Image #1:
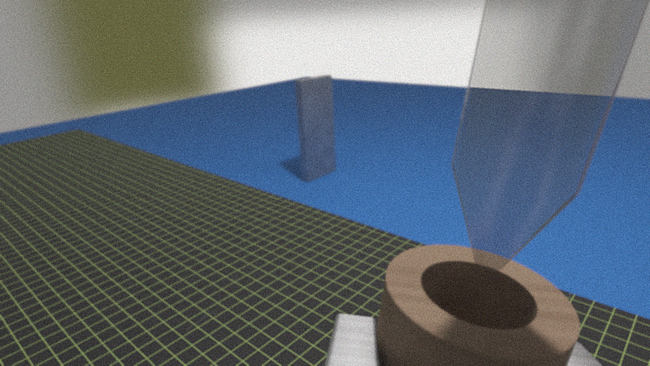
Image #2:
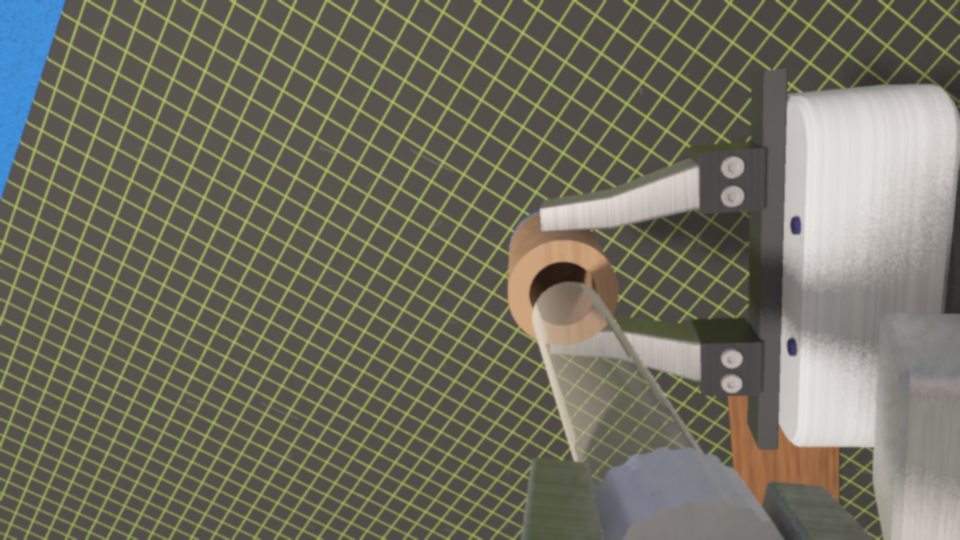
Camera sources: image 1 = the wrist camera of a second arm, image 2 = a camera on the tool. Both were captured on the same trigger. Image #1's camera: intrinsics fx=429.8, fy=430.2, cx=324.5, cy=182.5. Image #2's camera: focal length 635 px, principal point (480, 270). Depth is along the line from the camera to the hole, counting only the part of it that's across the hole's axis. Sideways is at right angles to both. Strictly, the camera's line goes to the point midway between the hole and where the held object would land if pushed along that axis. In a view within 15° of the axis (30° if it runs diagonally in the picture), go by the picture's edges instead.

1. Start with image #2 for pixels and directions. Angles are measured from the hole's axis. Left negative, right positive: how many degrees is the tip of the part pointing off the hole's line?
-4°
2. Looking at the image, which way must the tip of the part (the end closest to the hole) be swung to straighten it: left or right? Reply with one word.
right
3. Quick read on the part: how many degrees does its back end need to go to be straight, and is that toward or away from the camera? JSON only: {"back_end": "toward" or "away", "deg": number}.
{"back_end": "toward", "deg": 2}
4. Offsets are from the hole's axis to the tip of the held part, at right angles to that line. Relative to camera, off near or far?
Near
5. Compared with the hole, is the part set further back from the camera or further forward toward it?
Further forward
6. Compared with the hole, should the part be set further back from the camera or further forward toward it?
Further back
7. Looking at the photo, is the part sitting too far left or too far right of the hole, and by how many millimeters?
Too far left, 1.2 mm
